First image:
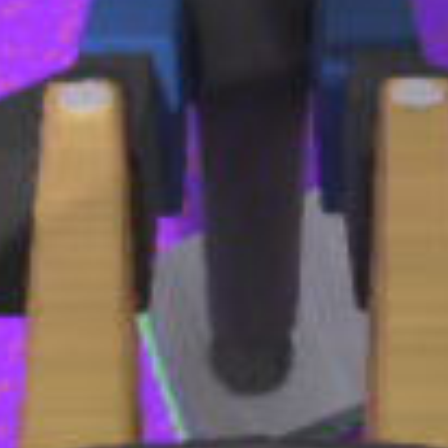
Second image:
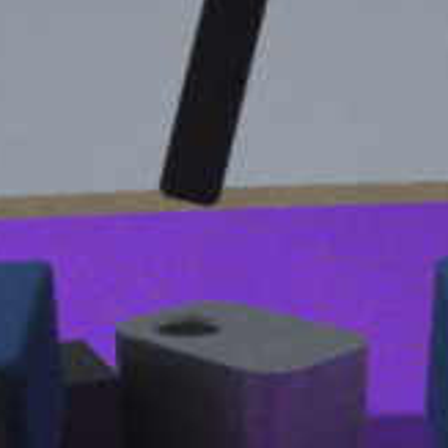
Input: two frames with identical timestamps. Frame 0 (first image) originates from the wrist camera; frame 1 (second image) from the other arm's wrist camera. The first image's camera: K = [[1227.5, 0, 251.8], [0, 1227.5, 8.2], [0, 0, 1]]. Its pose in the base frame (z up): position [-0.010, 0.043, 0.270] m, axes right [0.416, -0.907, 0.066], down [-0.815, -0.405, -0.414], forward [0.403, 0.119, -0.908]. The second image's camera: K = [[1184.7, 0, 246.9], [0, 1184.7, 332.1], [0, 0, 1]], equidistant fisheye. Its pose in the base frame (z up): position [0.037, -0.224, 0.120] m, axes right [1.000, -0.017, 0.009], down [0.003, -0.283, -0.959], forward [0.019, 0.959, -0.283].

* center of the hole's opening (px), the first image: (252,351)
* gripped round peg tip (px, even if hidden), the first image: (252,316)
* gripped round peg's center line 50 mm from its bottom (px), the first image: (250,136)
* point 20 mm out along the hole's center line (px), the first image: (260,331)
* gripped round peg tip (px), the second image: (187,202)
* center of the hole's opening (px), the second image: (187,325)
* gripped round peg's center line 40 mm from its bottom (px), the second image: (226,35)
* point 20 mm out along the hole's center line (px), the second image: (187,242)
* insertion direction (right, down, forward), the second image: [-0.01, 0.96, 0.28]
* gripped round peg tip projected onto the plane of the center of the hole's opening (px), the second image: (187,323)
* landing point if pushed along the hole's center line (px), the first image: (241,346)

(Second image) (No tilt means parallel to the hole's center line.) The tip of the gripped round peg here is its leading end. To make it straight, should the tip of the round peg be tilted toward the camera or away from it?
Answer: The tip should be tilted 10° away from the camera.

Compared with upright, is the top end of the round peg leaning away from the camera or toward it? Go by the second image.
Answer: away

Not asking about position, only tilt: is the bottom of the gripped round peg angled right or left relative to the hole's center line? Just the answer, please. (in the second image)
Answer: left

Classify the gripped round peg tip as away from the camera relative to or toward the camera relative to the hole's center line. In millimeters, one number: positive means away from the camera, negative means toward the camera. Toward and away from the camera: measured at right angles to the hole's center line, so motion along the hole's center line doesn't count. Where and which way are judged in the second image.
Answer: 2
